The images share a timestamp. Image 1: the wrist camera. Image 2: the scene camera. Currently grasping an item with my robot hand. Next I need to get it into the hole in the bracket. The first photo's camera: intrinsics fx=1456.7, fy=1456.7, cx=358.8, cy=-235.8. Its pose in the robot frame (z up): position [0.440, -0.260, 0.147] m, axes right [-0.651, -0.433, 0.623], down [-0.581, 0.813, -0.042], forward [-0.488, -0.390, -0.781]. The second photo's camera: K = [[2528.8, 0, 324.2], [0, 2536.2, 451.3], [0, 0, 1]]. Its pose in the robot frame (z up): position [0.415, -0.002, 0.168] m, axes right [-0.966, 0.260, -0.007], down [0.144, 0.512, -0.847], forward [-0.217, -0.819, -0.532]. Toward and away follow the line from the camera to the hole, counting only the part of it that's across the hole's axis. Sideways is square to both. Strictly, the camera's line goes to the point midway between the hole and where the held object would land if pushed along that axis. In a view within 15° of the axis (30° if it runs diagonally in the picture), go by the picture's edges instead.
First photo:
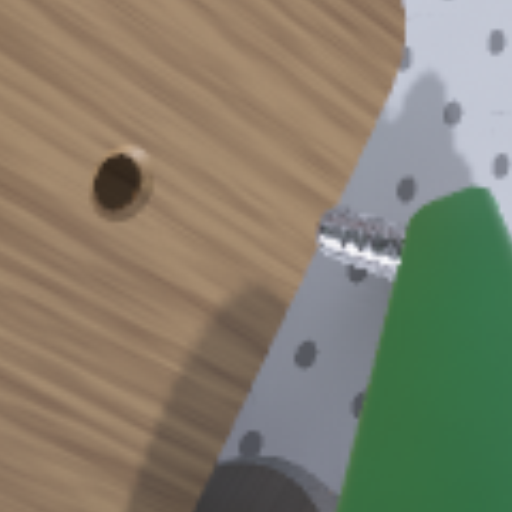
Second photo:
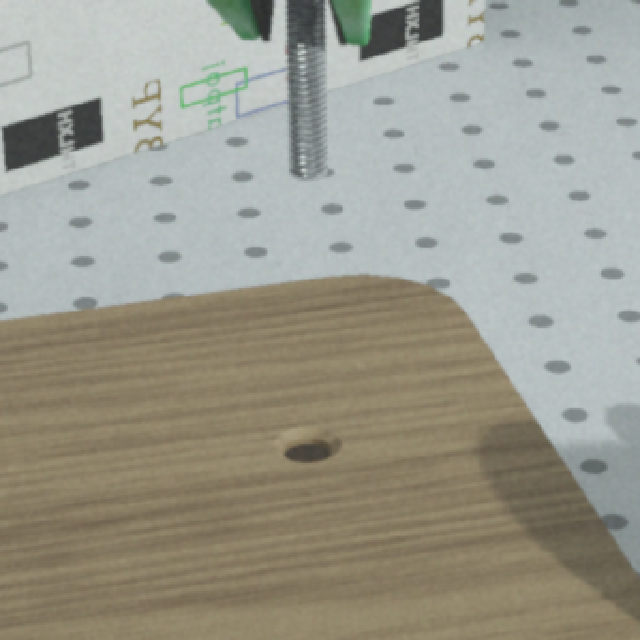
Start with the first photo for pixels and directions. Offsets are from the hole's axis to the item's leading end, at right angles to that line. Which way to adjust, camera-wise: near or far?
Near.
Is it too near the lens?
No
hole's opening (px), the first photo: (122, 183)
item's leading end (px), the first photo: (334, 230)
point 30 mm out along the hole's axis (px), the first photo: (267, 237)
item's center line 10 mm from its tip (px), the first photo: (398, 252)
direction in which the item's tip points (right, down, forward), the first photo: [-0.62, 0.05, 0.78]
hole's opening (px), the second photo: (307, 444)
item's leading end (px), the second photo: (308, 172)
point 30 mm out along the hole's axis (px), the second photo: (305, 240)
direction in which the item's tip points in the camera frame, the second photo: [0.01, 0.85, 0.53]
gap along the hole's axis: 37.7 mm
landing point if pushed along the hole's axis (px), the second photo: (311, 431)
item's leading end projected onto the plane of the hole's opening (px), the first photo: (142, 165)
